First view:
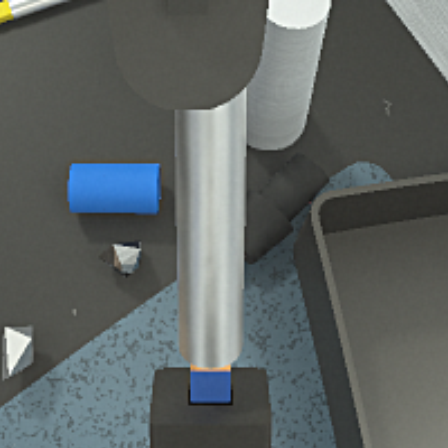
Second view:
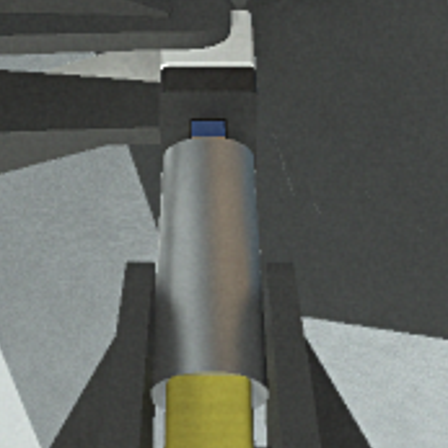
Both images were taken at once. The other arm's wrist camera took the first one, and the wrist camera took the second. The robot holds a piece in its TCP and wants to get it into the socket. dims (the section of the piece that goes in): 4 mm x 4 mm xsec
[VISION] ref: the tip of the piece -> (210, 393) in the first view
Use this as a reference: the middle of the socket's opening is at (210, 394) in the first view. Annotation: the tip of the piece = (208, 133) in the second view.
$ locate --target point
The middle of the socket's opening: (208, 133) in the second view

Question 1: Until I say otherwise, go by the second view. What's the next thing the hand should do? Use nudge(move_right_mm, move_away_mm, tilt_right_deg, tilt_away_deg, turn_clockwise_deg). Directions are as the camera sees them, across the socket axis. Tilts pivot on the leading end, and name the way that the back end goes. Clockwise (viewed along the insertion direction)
nudge(0.0, 0.0, 0, 0, 0)

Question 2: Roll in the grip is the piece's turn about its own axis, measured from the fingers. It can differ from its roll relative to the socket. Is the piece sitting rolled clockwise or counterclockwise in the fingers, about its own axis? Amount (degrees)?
0°
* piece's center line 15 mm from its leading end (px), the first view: (210, 257)
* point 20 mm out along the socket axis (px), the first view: (210, 209)
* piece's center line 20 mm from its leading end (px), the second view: (208, 231)
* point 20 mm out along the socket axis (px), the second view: (208, 230)
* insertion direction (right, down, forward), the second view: [0.01, -0.67, 0.74]
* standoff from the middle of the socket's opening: 0 mm
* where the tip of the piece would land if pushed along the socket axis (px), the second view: (208, 133)
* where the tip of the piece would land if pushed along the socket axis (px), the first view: (210, 394)
